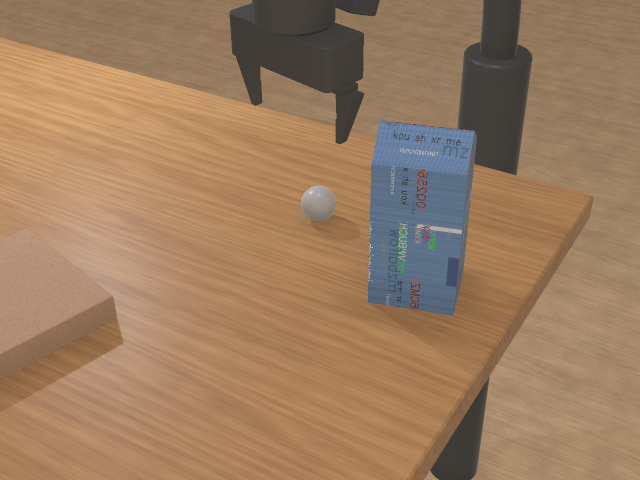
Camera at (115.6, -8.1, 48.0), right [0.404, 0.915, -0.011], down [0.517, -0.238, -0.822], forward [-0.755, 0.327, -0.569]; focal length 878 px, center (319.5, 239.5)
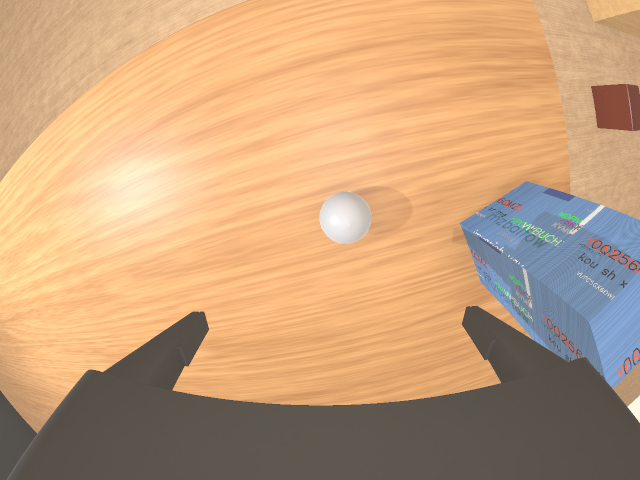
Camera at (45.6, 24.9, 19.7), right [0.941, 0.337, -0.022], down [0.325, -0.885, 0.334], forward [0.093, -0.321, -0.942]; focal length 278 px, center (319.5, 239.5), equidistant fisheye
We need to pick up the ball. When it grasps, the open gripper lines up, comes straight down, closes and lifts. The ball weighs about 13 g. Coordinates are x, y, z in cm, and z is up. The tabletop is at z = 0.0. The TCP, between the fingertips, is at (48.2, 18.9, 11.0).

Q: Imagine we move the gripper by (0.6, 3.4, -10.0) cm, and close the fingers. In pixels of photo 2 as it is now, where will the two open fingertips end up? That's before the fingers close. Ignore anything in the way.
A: (280, 199) and (431, 198)

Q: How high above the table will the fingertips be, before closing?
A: 1.0 cm

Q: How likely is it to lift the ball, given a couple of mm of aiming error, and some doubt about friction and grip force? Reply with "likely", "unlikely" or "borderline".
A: borderline

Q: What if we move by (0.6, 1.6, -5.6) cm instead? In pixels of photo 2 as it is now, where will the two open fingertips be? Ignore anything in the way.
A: (258, 244) and (442, 240)
